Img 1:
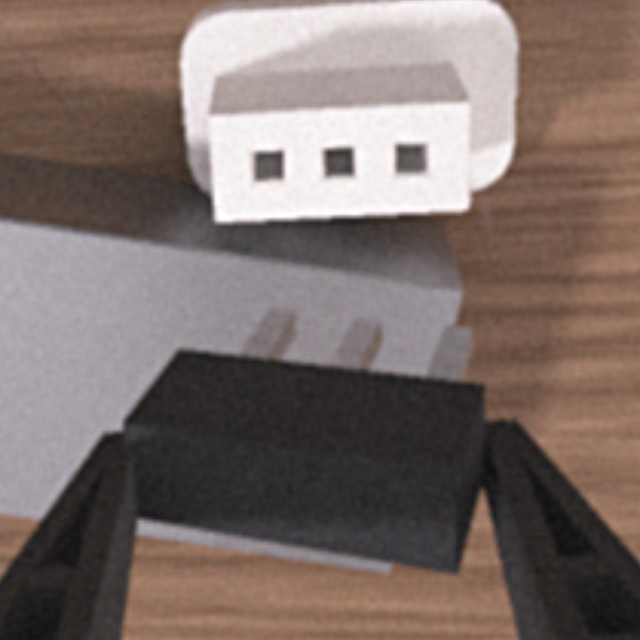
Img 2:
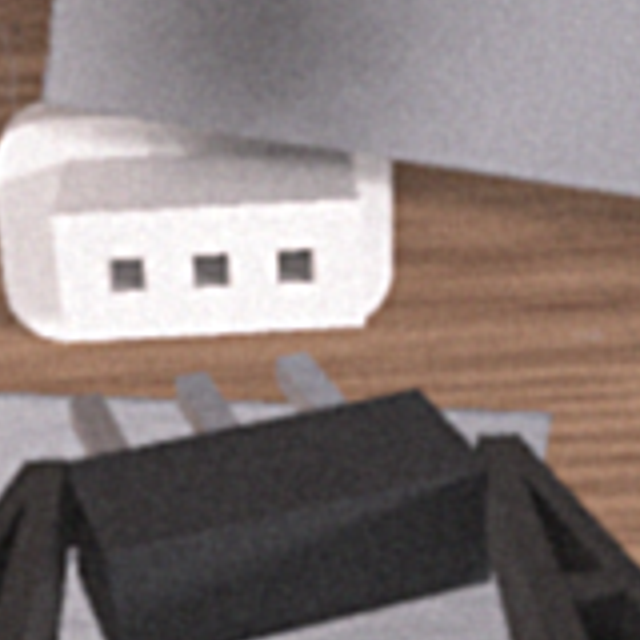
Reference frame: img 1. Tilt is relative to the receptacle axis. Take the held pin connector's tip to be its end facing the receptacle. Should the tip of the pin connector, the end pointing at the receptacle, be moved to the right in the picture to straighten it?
No

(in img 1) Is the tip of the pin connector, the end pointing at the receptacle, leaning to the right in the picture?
Yes

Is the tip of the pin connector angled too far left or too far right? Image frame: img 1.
Too far right

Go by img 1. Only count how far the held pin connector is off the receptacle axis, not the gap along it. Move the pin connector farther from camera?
No

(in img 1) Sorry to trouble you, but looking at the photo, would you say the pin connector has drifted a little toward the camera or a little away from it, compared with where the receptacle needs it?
away

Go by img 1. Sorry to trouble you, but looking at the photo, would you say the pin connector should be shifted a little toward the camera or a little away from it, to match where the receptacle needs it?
toward
